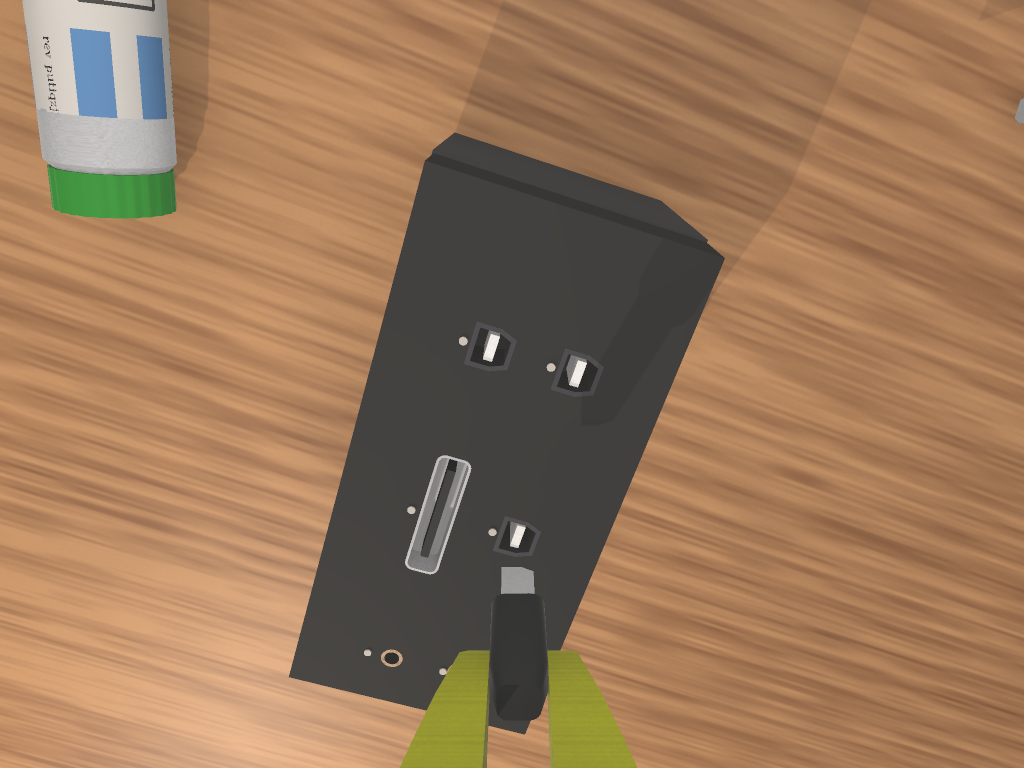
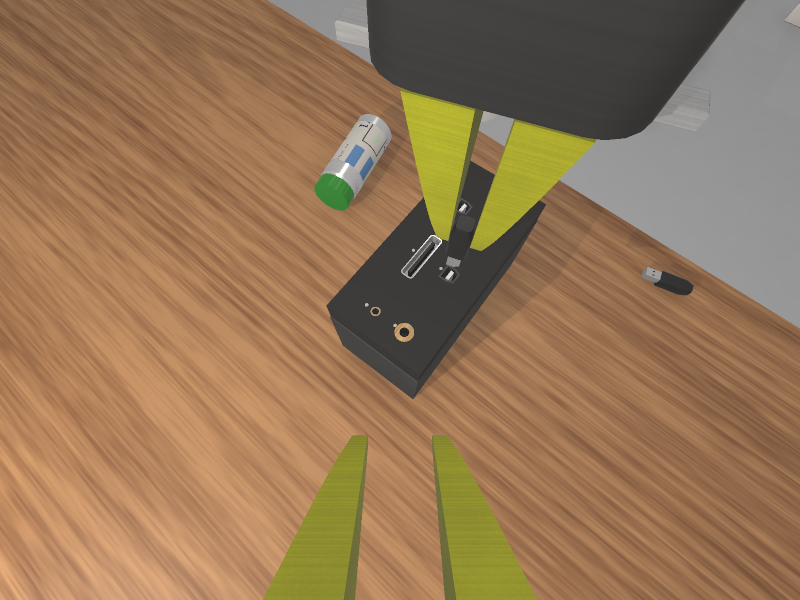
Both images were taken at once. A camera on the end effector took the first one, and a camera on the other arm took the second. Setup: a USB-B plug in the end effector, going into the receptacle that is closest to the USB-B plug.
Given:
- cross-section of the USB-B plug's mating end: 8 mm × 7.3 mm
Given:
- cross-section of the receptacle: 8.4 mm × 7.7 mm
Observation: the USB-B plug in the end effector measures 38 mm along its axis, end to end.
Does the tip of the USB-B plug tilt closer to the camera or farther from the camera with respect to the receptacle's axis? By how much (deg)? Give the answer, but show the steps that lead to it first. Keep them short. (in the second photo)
Tip at [453, 260]
30 mm back along its center line: [462, 232]
If it were straight, that would be at [462, 232]
The difference has a component of 0.2 px farther from the camera
At about 1.71 px/mm, that's 0.2 / 1.71 = 0.1 mm
Its tail end leans asin(0.1 / 30) = 0° that way
So: 0°

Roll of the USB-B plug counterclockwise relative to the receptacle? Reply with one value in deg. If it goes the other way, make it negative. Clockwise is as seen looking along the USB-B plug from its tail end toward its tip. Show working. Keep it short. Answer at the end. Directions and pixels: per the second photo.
Across its tip, its midline runs from [447, 258] to [460, 262]
Matched to the receptacle, that would run from [448, 257] to [459, 264]
So it's rolled about 18° counterclockwise
So: 18
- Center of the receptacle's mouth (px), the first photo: [517, 538]
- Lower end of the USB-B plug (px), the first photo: [517, 580]
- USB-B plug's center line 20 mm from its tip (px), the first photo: [518, 638]
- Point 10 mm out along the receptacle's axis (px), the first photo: [517, 561]
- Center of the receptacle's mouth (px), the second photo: [449, 274]
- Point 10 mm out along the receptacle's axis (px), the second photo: [452, 267]
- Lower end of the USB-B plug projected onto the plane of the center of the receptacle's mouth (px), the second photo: [449, 274]
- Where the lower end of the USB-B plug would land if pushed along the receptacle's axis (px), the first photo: [517, 538]
